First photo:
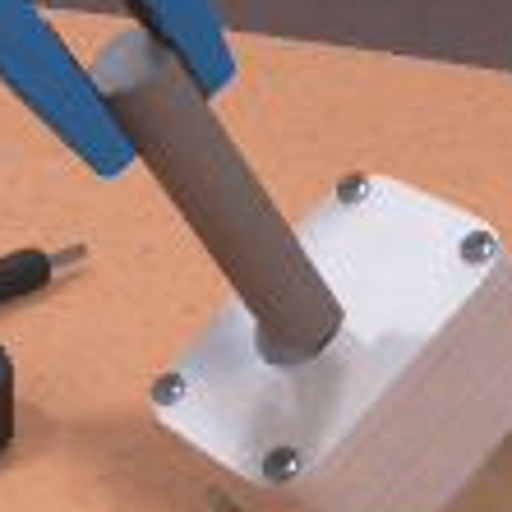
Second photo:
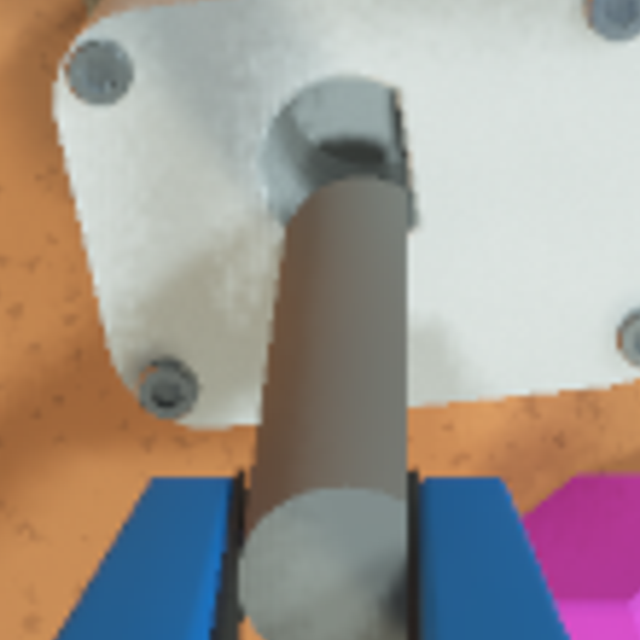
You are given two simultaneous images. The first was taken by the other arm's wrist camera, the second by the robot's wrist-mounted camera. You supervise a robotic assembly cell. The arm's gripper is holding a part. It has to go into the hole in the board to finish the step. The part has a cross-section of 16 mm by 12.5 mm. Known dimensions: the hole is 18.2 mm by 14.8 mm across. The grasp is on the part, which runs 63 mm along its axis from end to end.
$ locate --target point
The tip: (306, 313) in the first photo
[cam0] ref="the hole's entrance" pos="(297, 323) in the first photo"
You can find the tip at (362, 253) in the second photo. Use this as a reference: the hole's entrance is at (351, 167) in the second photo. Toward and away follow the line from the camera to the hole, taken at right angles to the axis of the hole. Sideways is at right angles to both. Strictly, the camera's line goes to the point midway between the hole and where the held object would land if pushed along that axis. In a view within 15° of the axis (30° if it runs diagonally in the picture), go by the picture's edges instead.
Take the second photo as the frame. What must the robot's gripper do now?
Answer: Tilt the part's rear end 2° to the left, pivoting on its tip. Turn it 8° anticlockwise, as seen from its rear end. Shift the part 2.6 mm to the left and 6.4 mm toward the viewer. Then slide it straight in.
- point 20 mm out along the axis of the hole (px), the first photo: (244, 253)
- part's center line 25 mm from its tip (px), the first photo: (242, 218)
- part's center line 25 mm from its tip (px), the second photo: (357, 360)
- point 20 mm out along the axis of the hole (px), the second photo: (337, 240)
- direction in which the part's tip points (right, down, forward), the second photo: [0.00, -0.50, 0.87]
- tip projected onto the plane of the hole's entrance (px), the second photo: (366, 230)
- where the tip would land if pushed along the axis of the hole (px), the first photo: (322, 334)
